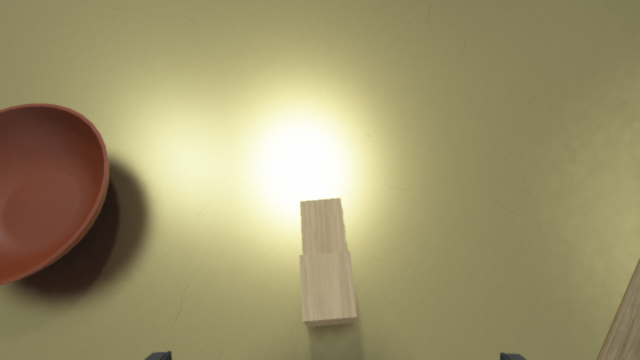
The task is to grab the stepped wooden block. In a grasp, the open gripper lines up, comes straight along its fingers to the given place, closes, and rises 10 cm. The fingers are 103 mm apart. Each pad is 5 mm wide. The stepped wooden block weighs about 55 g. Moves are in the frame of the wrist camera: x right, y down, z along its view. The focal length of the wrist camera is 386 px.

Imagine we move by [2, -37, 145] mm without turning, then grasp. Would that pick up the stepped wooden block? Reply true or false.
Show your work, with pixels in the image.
Open fingertips: [254, 207] and [403, 206]
Their height above the table: 54 mm
Way in: clear.
Between the pads: nothing. They close 26 mm to the side of it.
Answer: false

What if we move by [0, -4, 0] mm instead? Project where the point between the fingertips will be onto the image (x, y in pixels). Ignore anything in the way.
[333, 344]

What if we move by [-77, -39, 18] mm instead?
[118, 227]

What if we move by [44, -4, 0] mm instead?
[473, 345]

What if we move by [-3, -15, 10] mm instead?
[324, 300]

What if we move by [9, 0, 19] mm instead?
[356, 334]
